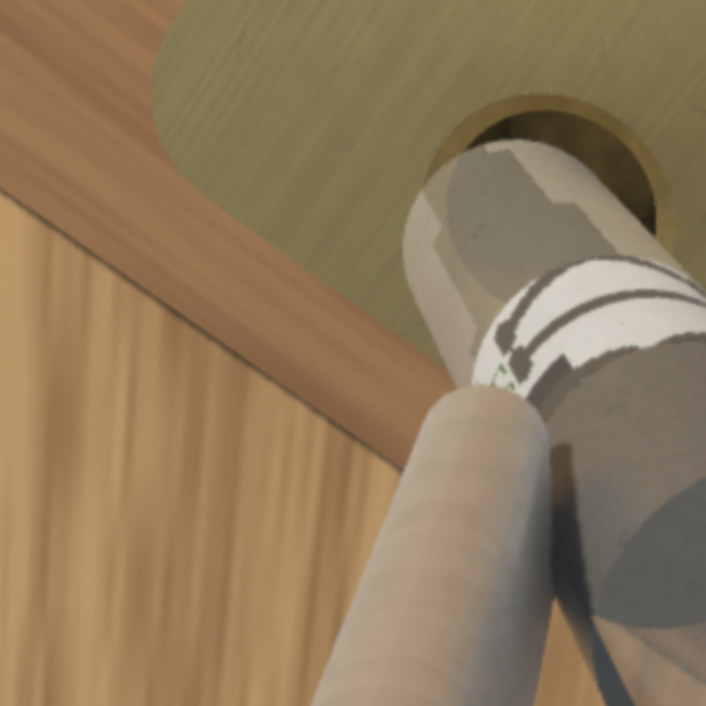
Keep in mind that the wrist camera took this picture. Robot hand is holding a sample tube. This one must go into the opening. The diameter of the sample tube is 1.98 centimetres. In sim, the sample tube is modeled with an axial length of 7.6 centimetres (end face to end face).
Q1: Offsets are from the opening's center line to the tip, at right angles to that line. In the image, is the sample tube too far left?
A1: Yes
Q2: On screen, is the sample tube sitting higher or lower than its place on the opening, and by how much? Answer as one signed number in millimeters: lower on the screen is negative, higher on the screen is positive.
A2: +0.6 mm
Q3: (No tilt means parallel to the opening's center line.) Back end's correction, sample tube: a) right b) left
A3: b
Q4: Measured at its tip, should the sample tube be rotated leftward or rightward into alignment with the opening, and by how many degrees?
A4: Rightward, 22°
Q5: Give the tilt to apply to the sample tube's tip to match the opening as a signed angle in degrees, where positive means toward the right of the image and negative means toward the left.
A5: +22°
